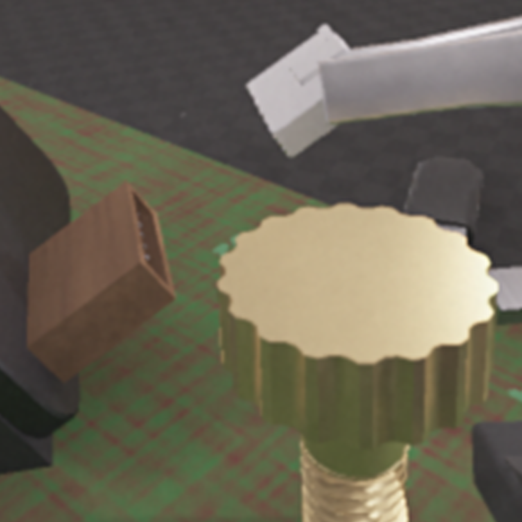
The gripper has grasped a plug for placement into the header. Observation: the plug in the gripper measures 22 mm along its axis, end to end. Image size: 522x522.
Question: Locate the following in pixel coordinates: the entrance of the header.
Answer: (149, 235)
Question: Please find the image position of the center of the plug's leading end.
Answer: (267, 119)
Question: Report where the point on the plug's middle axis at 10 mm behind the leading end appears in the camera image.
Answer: (306, 91)
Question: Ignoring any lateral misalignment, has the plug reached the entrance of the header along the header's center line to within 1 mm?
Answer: No
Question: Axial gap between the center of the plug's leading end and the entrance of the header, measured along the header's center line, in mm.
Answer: 33 mm
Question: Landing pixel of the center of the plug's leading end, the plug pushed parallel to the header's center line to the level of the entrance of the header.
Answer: (141, 214)
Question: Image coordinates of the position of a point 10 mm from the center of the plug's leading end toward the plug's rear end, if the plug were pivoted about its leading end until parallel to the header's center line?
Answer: (305, 90)
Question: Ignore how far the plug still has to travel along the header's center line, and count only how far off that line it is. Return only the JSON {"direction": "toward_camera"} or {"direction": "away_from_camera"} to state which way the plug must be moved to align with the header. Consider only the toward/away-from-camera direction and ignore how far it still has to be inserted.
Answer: {"direction": "toward_camera"}
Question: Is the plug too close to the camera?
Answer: No.
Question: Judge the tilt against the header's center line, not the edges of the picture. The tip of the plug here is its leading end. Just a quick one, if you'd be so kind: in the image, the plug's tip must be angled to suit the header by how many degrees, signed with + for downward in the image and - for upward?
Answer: +2°
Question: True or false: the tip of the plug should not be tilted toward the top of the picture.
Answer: True
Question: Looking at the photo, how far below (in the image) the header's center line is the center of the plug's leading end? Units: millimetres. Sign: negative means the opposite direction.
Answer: -4
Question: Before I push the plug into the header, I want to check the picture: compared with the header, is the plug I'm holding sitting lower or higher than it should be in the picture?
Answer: higher
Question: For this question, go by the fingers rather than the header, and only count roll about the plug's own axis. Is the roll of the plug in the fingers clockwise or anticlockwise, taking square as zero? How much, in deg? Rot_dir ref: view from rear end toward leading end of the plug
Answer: Anticlockwise, 20°
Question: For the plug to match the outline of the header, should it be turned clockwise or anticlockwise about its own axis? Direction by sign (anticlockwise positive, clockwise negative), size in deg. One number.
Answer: 2
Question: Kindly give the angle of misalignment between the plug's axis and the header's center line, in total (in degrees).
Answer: 2°
